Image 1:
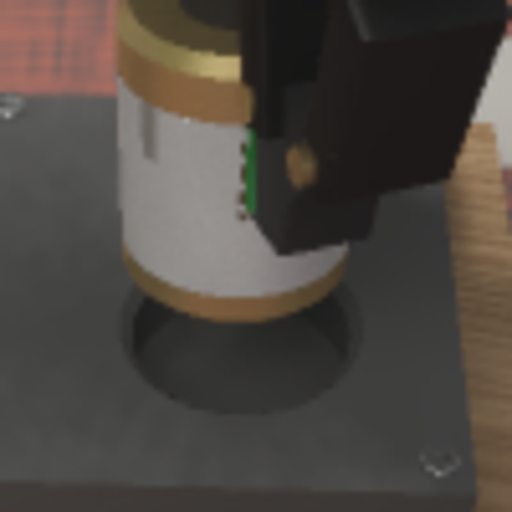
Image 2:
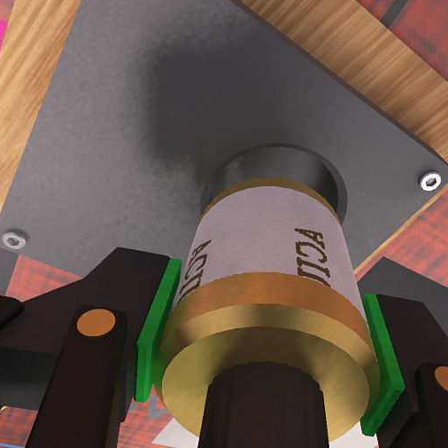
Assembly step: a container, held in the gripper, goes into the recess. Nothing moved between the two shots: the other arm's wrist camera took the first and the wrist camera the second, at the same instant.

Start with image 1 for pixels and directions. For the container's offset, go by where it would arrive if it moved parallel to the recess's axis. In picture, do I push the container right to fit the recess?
Yes
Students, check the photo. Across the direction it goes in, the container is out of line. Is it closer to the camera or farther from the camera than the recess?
Farther
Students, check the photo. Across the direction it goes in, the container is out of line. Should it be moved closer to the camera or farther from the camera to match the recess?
Closer
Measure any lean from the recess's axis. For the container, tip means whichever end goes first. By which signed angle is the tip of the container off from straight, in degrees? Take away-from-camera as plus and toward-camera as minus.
-7°
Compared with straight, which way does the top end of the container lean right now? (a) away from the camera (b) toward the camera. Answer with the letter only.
a
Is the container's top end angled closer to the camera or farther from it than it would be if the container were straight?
It's angled farther from the camera.
